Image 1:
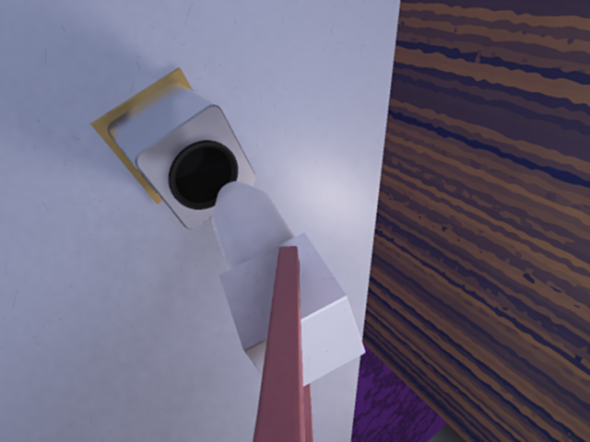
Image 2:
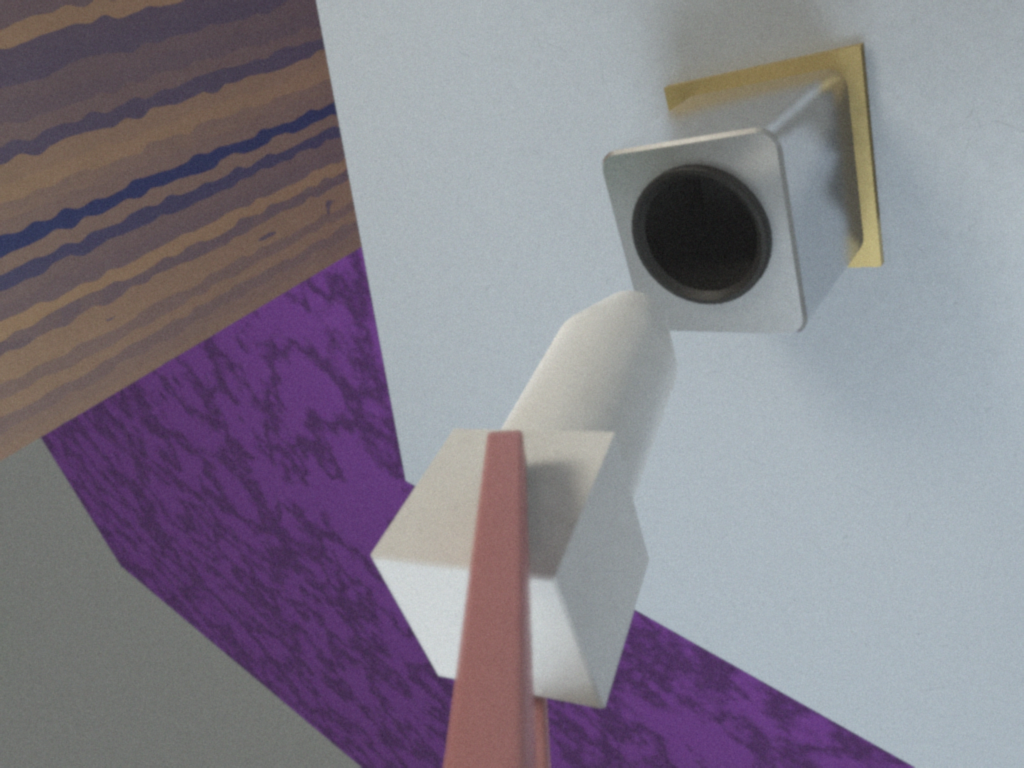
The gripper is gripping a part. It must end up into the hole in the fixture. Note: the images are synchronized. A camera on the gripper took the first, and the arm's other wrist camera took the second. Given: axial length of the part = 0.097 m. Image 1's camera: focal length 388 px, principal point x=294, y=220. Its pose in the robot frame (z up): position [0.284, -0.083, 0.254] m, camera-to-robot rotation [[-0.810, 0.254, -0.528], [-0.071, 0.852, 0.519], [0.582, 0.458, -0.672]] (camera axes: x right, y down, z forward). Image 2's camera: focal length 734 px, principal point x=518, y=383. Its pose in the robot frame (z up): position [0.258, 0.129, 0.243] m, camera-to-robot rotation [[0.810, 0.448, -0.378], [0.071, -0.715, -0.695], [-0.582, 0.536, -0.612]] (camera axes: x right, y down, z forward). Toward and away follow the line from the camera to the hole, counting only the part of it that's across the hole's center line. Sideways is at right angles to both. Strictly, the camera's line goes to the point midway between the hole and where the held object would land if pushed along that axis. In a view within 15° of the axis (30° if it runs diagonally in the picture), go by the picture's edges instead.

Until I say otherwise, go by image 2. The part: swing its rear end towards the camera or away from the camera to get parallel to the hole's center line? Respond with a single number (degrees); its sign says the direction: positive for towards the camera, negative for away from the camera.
-9

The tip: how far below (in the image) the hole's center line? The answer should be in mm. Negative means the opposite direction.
3.7

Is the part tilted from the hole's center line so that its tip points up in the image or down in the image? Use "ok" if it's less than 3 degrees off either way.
up

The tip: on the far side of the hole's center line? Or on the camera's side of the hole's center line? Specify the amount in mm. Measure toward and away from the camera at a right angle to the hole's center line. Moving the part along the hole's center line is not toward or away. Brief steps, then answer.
Image 2: tip at x=632, y=320, hole at x=695, y=240
Image 1: tip at x=235, y=197, hole at x=206, y=177
Let g be the gap along the axis, d the offset away from image 2's camera, and s the offset downward in image 2
s ≈ 3.7 mm
In image 2 it looks 25.2 mm out along the axis: 0.57 g + 0.82 d - 0.01 s = 25.2
In image 1 it looks 17.0 mm out along the axis: 0.56 g - 0.34 d - 0.76 s = 17.0
Solving: g = 38.0 mm, d = 4.3 mm
Final answer: far side, 4.3 mm
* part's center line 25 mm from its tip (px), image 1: x=248, y=224
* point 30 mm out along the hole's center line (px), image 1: x=230, y=199
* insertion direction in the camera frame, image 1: [-0.58, -0.46, 0.67]
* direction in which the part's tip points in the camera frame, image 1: [-0.36, -0.55, 0.76]
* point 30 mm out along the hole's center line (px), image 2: x=646, y=287
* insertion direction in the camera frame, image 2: [0.58, -0.54, 0.61]
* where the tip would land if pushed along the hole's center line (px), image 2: x=696, y=257
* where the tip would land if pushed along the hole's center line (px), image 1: x=203, y=169
